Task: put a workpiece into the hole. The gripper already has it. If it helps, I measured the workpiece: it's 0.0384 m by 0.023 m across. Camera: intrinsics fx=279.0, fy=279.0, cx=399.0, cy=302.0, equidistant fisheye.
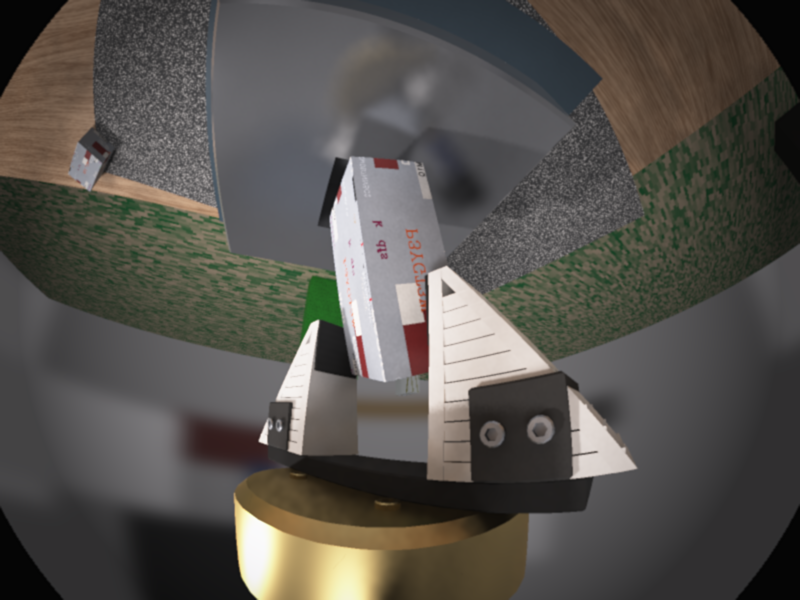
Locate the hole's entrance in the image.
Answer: (354, 202)

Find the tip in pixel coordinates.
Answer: (370, 192)

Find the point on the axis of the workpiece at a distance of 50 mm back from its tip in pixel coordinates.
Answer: (394, 334)

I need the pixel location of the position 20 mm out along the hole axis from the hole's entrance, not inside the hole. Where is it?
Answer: (348, 240)

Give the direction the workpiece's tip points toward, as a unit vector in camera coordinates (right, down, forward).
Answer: [-0.17, -0.98, 0.14]

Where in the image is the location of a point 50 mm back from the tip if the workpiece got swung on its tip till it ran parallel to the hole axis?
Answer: (359, 326)

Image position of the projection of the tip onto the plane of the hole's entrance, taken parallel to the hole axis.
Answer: (371, 179)

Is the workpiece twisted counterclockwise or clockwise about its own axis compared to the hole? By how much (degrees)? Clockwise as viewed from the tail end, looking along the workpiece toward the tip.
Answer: counterclockwise, 2°

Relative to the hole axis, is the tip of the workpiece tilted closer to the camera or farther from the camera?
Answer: closer

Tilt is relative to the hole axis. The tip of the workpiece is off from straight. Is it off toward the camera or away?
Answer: toward

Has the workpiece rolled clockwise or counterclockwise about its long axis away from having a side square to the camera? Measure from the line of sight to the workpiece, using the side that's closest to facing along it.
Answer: clockwise

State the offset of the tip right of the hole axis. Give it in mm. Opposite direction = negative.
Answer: +5.6

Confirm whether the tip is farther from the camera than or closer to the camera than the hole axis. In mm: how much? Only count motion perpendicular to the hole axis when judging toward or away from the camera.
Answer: closer, 13.0 mm

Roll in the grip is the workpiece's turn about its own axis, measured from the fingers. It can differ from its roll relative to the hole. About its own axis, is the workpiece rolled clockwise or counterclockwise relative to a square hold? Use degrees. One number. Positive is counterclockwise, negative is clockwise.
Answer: +29
